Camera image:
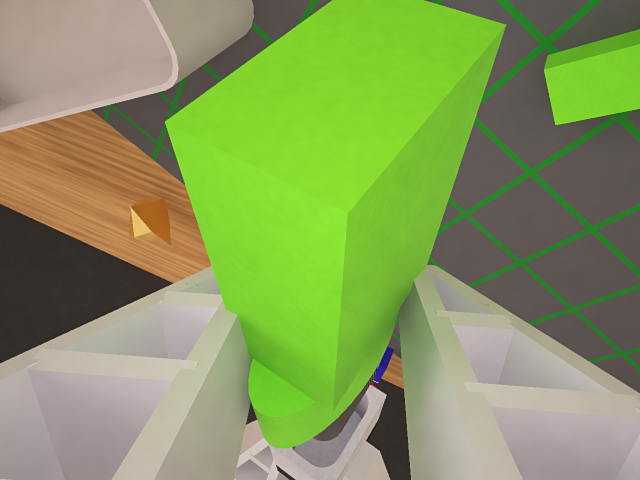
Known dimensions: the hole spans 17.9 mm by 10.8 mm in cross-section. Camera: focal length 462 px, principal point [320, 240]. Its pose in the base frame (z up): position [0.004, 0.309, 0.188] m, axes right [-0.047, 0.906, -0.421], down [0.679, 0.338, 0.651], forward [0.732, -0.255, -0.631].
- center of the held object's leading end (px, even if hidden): [332, 389]
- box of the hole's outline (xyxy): [289, 376, 368, 466]
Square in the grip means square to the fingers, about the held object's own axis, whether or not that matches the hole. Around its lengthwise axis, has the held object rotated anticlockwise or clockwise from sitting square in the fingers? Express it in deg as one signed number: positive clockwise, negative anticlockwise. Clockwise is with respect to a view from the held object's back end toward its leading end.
30
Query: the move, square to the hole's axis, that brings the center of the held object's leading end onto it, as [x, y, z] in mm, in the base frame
[0.0, -0.1, 0.2]
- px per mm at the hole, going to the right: 5.0
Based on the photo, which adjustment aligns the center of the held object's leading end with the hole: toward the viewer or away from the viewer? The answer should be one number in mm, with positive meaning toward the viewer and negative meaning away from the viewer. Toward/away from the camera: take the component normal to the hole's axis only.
0.1
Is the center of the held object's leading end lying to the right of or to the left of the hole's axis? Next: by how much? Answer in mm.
right, 0.2 mm
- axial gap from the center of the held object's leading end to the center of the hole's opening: 16.6 mm
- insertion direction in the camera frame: [0.00, 0.61, 0.79]
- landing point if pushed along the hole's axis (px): [330, 418]
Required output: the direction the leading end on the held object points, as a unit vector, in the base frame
[0.99, 0.00, -0.10]
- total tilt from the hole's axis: 0°
